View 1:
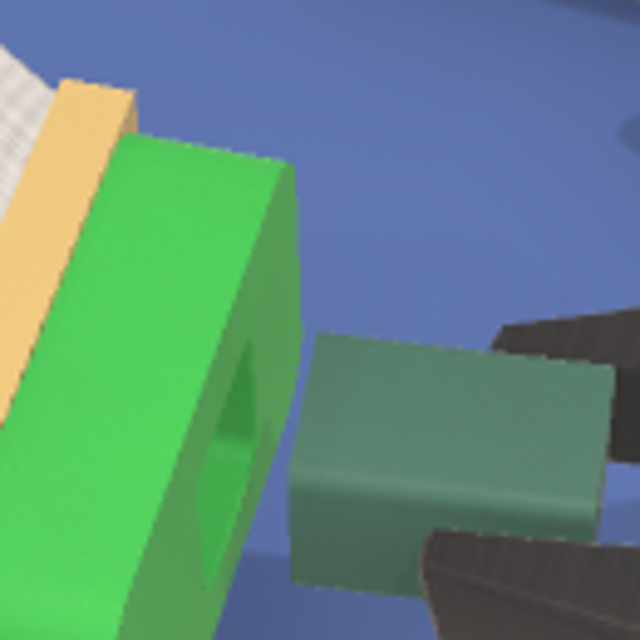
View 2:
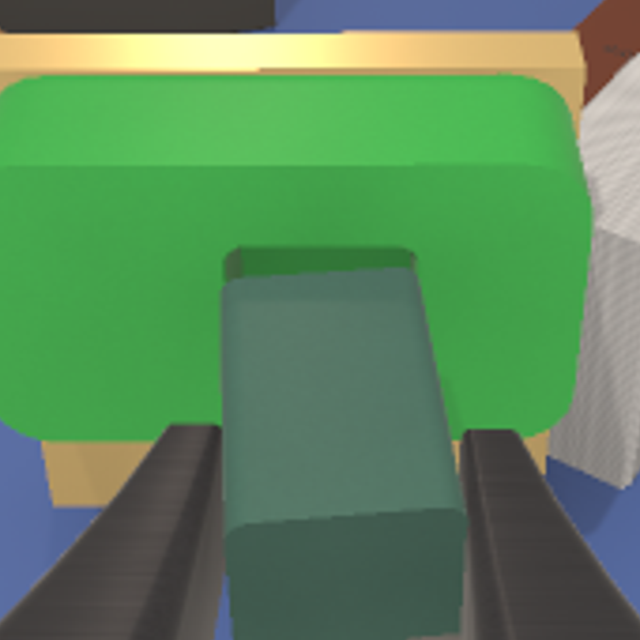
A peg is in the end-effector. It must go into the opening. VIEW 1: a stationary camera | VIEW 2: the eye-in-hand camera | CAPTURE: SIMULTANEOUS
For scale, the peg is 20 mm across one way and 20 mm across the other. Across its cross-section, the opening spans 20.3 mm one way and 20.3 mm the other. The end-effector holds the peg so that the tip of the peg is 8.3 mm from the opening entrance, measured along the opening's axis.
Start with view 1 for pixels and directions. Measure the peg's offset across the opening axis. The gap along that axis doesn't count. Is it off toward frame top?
Yes
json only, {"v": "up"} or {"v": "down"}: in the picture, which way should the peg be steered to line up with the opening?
{"v": "down"}
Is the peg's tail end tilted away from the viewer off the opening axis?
yes
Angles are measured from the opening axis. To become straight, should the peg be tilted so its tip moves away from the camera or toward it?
It should be tilted so its tip moves away from the camera.
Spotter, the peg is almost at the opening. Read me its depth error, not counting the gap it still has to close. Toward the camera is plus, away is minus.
+3 mm
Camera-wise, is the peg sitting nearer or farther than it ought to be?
nearer
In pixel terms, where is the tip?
(305, 458)
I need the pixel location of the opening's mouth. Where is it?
(228, 466)
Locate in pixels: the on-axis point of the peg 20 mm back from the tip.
(497, 481)
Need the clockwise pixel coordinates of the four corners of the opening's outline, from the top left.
(250, 332), (258, 449), (206, 598), (196, 485)
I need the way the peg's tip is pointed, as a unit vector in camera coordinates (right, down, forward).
[-0.99, -0.12, 0.08]
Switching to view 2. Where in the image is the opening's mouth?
(322, 321)
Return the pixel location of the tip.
(322, 347)
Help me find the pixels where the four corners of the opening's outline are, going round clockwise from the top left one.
(224, 249), (416, 248), (413, 388), (235, 389)
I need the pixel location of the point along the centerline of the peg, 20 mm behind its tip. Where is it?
(337, 497)
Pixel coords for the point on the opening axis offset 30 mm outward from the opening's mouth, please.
(314, 540)
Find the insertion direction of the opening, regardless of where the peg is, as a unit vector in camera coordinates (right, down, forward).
[-0.01, -0.57, 0.82]
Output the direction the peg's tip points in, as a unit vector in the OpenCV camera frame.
[-0.10, -0.56, 0.82]
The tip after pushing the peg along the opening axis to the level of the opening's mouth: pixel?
(324, 294)
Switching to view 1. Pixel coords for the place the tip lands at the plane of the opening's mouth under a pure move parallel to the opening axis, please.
(227, 443)
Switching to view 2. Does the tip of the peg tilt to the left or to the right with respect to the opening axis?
left
